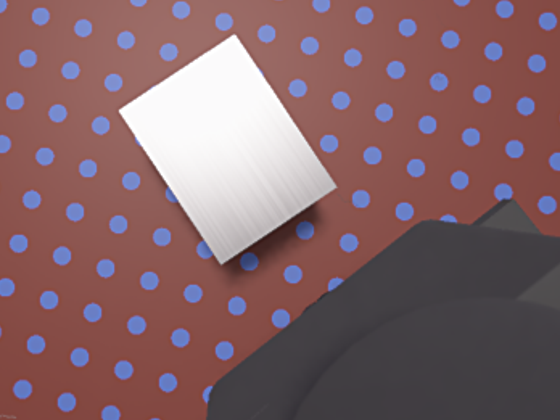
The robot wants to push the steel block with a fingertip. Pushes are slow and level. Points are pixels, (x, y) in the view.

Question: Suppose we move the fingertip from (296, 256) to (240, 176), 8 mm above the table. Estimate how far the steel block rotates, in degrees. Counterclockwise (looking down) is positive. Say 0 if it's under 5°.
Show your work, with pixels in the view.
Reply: In the view, it goes mostly up.
The center of mass is at (227, 154).
The push's line passes through the center of mass.
Pushing up, through the center of mass, slides it with almost no turn.
Answer: 0
